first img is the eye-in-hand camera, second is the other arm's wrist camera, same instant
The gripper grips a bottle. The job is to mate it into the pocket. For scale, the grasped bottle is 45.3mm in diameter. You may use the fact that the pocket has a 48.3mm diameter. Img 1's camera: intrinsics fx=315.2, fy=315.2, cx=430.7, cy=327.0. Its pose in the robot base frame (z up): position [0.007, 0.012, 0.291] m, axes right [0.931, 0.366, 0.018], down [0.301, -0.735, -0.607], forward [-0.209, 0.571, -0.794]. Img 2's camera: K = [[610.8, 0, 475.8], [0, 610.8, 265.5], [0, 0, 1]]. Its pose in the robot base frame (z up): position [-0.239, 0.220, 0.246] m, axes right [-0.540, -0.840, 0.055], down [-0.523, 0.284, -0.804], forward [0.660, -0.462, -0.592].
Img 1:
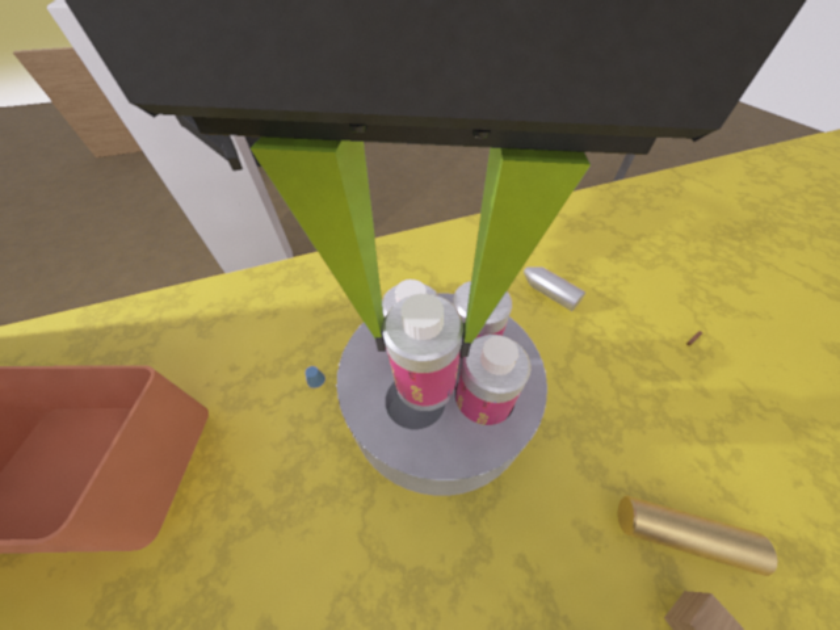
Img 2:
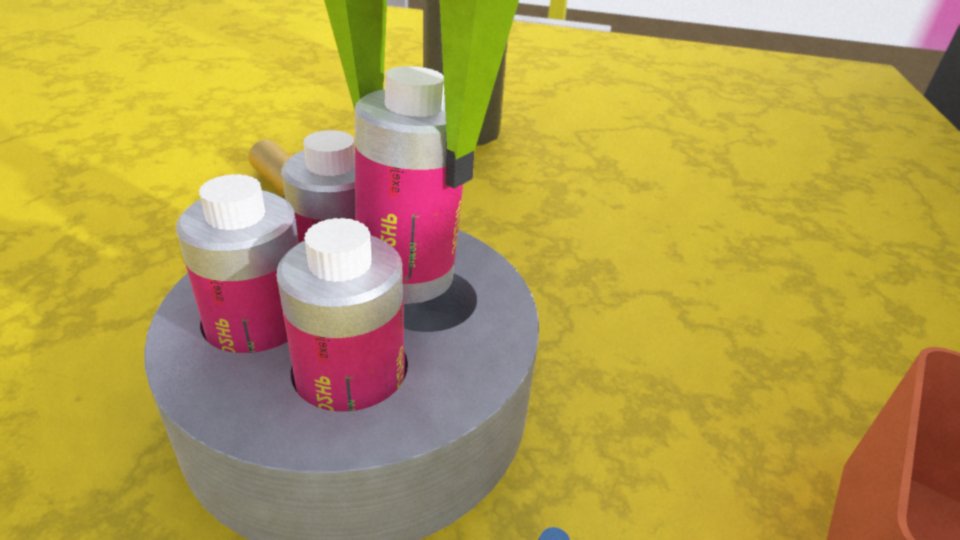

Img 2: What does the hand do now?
Swing the bottle's rear end 3° left and 2° towards the camera, pivoting on its leading end. Move the bottle 10.9 mm right. Then push it straight in.
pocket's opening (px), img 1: [415, 399]
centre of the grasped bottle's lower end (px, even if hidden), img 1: [425, 383]
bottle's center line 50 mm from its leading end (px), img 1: [424, 351]
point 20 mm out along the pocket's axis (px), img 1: [415, 388]
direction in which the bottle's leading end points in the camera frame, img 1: [0.00, 0.55, 0.83]
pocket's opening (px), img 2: [427, 298]
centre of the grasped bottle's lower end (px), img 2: [404, 276]
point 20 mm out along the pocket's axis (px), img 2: [427, 264]
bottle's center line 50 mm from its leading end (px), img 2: [409, 180]
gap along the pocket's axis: 13.5 mm
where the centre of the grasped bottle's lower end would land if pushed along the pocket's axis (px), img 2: [404, 298]
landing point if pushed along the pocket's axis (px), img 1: [425, 391]
